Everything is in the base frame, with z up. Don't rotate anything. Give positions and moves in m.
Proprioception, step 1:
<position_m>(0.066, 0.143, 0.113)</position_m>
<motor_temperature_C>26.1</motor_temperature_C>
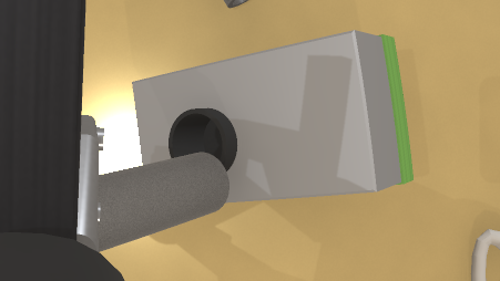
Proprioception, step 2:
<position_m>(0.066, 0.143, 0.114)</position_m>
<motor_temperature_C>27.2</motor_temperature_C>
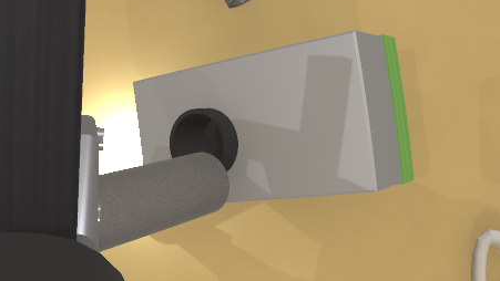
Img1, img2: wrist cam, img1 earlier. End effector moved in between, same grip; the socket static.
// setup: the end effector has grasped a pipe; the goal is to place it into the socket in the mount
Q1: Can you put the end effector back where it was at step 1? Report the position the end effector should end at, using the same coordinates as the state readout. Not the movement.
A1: (0.066, 0.143, 0.113)
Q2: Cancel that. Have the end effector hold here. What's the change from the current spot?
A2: (0.000, 0.000, 0.000)
